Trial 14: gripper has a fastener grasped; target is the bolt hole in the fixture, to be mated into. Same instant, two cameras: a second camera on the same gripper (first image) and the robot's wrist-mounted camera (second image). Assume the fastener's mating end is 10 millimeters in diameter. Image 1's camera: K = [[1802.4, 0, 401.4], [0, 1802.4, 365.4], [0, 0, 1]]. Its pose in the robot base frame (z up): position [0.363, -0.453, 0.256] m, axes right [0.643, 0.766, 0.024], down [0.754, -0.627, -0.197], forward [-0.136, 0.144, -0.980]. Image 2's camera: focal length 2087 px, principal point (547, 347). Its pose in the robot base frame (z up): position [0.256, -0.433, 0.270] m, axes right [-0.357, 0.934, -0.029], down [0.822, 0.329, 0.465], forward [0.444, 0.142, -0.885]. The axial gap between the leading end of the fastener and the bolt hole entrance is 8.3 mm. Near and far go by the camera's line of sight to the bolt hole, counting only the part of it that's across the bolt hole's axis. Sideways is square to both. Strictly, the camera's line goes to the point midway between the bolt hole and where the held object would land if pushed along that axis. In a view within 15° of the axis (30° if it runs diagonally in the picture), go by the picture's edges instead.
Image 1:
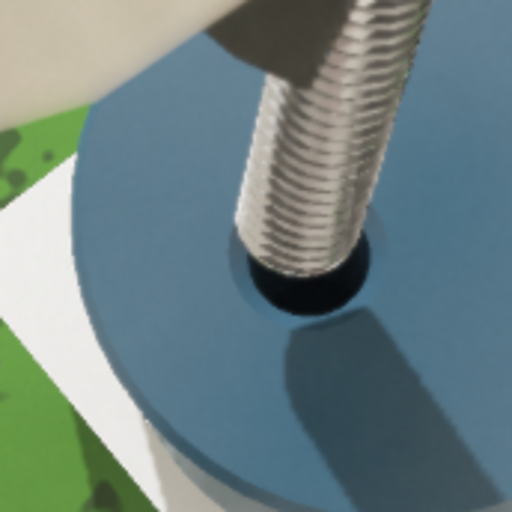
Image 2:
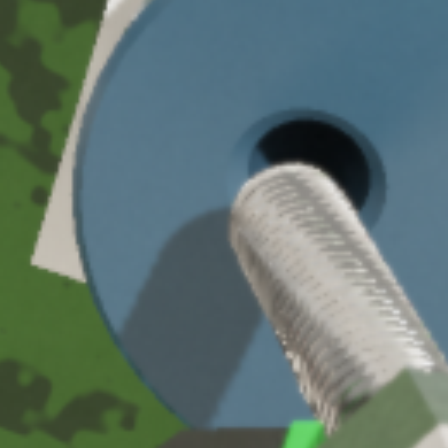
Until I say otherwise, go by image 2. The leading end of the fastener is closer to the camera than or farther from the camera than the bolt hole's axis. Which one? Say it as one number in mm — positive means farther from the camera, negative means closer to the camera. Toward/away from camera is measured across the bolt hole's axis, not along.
0

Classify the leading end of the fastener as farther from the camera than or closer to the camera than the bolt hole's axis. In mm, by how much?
0 mm

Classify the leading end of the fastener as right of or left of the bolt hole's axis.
Left

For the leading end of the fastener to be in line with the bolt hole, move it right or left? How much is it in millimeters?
1 mm right

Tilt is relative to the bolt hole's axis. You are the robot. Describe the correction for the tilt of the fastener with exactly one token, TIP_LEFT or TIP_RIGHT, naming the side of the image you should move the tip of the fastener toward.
TIP_RIGHT

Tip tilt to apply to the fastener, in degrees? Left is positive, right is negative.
-19°
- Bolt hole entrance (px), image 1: (308, 252)
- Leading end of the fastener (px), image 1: (296, 227)
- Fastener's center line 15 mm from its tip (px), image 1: (326, 115)
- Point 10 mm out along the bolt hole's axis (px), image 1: (305, 219)
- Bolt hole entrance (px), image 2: (306, 184)
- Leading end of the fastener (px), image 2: (287, 218)
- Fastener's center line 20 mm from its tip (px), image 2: (345, 326)
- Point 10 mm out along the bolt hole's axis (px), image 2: (290, 233)
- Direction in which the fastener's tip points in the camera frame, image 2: [-0.32, -0.45, 0.84]
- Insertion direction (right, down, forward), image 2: [0.03, -0.47, 0.88]
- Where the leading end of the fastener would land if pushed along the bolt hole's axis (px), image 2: (300, 177)
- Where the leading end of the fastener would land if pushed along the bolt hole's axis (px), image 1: (300, 253)

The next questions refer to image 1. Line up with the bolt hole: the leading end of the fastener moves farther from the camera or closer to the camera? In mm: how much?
0 mm
